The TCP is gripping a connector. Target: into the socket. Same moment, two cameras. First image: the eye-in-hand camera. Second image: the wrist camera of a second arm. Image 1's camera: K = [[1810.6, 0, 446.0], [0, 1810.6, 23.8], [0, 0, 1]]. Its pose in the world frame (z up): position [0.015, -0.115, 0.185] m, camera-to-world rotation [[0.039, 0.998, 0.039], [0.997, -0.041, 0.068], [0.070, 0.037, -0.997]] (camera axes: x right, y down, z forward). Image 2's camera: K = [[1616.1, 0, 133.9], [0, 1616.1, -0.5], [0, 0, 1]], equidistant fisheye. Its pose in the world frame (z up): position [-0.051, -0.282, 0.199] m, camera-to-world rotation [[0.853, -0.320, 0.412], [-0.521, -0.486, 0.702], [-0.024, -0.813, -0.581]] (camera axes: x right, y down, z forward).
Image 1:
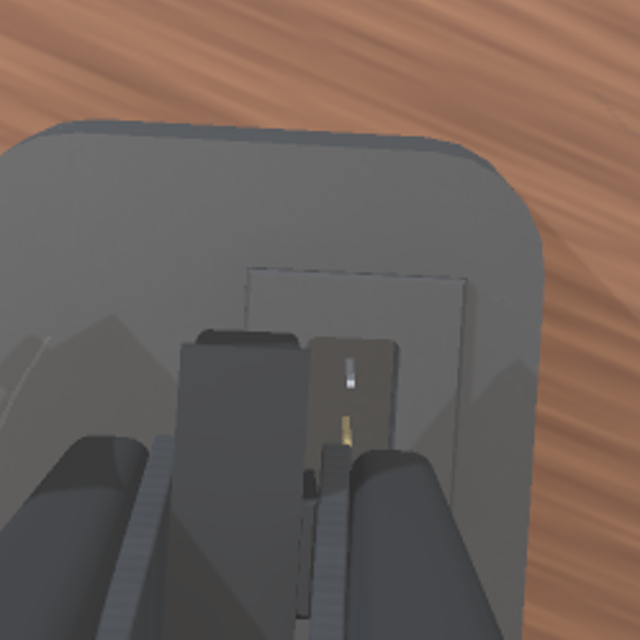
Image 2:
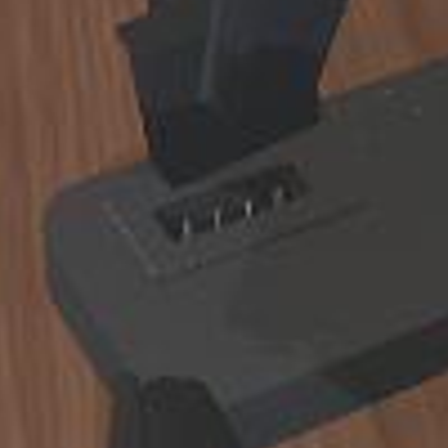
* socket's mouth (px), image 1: x=345, y=479
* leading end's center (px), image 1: x=239, y=493
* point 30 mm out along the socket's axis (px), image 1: x=350, y=586
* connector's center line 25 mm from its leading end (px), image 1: x=233, y=550
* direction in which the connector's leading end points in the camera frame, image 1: [-0.10, 0.10, 0.99]
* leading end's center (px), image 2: x=236, y=142
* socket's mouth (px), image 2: x=233, y=201
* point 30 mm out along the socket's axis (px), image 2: x=235, y=62
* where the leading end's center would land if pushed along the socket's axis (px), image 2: x=234, y=244
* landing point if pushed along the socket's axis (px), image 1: x=249, y=424

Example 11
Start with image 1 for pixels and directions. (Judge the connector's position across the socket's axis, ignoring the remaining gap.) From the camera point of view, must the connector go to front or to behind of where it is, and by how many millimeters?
To behind, 5.1 mm

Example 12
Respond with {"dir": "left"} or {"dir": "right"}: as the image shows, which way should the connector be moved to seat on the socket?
{"dir": "right"}

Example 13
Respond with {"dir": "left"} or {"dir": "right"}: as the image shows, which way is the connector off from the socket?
{"dir": "left"}

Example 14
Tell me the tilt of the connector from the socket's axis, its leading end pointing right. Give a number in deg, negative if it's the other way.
-1.3

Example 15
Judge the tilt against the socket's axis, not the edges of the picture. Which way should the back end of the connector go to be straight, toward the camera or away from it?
Away from the camera, by 7.8°.

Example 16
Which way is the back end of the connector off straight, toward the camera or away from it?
Toward the camera, by 7.8°.

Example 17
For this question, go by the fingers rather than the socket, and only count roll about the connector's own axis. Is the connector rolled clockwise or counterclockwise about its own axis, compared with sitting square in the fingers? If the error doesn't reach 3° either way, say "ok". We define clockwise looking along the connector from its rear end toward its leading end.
ok

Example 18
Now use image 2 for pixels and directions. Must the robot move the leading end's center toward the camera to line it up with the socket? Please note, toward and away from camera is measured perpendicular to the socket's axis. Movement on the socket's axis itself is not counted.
no
